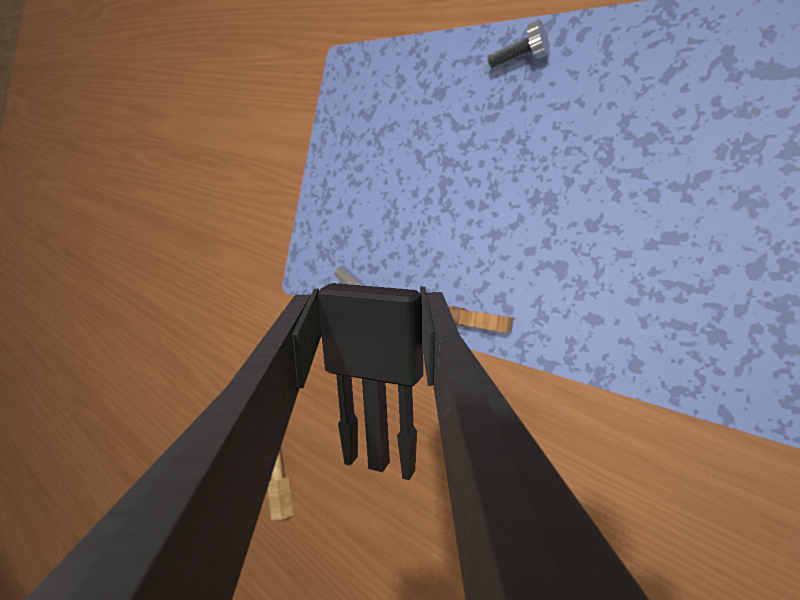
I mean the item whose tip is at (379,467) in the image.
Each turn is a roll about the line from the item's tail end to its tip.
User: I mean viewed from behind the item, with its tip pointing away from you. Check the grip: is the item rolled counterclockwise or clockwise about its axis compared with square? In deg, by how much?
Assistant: Clockwise, 24 degrees
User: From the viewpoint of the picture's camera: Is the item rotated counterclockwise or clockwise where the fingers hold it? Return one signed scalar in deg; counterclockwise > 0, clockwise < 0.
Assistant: -24
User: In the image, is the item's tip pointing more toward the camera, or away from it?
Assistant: Away
